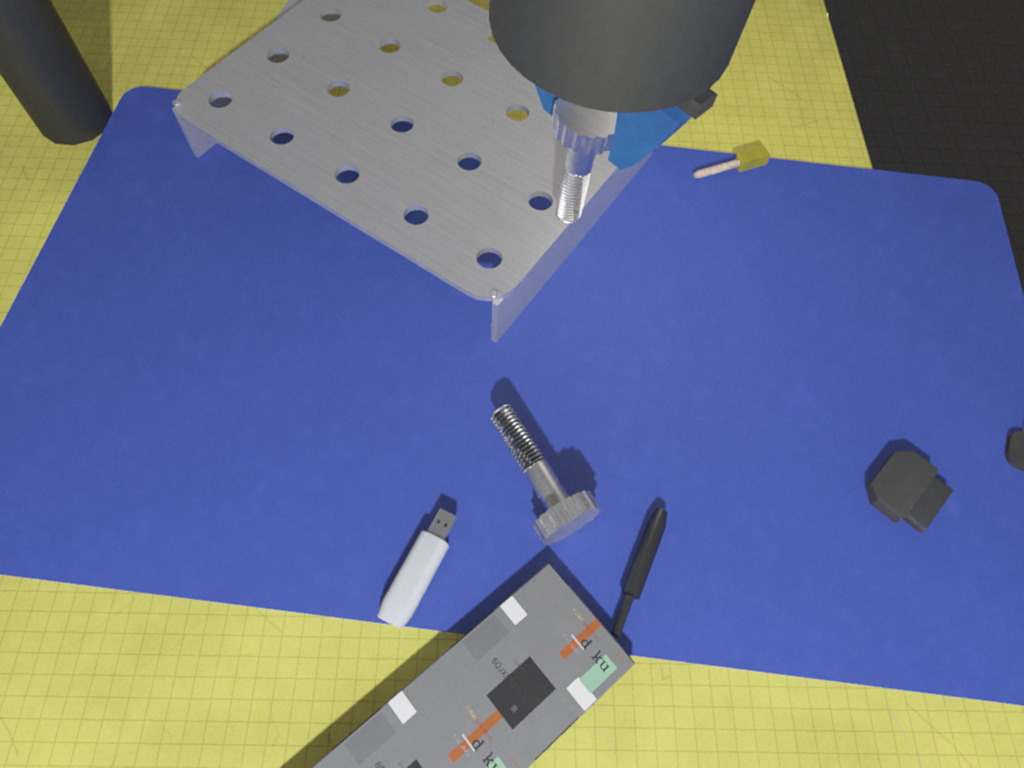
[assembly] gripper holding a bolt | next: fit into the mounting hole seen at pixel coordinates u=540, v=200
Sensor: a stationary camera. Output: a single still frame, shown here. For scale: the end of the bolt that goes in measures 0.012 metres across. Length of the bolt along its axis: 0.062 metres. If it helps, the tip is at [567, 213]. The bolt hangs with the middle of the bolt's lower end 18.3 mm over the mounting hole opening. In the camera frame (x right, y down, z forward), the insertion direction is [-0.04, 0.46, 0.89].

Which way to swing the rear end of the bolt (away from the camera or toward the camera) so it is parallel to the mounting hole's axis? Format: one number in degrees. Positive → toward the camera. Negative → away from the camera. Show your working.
If it were straight, the bolt would be seen about 41° from end-on
It's seen about 40° from end-on
Its rear end leans 41 - 40 = 1° toward the camera, so its tip points away from the camera
So: -1
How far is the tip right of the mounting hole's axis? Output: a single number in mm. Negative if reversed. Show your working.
Tip at [567, 213], mounting hole at [540, 200]
Gap along the axis ≈ 18.3 mm
Pushed straight in, it lands at [563, 239]
Its miss has a component of 28.0 px right
Scale that way ≈ 2.04 px/mm
Offset = 28.0 / 2.04 = 13.7 mm
So: 13.7
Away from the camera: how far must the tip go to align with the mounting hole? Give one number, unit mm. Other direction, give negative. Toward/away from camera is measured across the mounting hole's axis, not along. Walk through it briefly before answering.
Tip at [567, 213], mounting hole at [540, 200]
Gap along the axis ≈ 18.3 mm
Pushed straight in, it lands at [563, 239]
Its miss has a component of 35.0 px toward the camera
Scale that way ≈ 1.59 px/mm
Offset = 35.0 / 1.59 = 22.0 mm
So: 22.0
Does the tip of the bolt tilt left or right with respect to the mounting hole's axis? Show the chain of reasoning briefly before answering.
Tip at [567, 213]
50 mm back along its center line: [586, 132]
If it were straight, that would be at [581, 129]
The difference has a component of 5.3 px right
At about 2.52 px/mm, that's 5.3 / 2.52 = 2.1 mm
Its rear end leans asin(2.1 / 50) = 2° that way, so its tip points left
So: left
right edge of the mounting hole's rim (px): [552, 202]
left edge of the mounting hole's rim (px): [528, 199]
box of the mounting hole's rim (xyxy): [528, 191, 552, 210]
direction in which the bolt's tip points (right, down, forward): [-0.08, 0.43, 0.90]
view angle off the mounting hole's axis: 42 deg
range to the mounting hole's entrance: 36.7 cm
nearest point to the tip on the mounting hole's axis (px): [543, 174]
